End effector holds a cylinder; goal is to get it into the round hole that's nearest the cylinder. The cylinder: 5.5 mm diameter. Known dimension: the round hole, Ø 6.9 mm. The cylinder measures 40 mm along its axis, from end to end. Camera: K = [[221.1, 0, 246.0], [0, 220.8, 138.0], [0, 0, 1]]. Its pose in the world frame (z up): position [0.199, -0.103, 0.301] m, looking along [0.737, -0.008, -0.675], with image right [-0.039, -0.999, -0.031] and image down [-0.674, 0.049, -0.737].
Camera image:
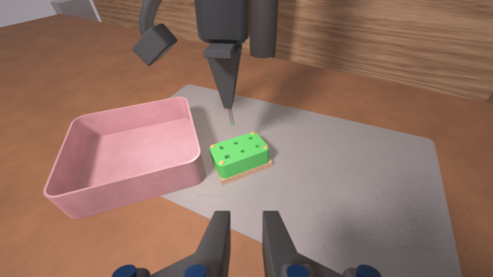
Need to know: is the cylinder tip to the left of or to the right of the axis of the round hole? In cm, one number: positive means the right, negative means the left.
-0.15
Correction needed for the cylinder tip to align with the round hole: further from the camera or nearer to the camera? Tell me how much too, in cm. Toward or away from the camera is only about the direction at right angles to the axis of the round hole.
Unclear from this view: somewhere between 0.00 cm and 1.10 cm further. I'd look again from closer, or from another side.
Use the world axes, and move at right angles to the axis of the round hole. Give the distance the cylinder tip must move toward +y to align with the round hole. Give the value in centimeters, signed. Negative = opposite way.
-0.14
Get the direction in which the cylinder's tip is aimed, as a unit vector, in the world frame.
[-0.15, -0.11, -0.98]
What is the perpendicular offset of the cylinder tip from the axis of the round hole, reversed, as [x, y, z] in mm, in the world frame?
[2.1, -1.4, -0.2]
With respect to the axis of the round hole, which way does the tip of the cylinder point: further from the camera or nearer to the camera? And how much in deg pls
2° nearer
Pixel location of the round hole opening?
(236, 142)
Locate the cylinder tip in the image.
(233, 125)
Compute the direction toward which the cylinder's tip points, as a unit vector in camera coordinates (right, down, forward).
[0.15, 0.82, 0.55]
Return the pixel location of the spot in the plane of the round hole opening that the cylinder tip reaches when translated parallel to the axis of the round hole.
(235, 143)
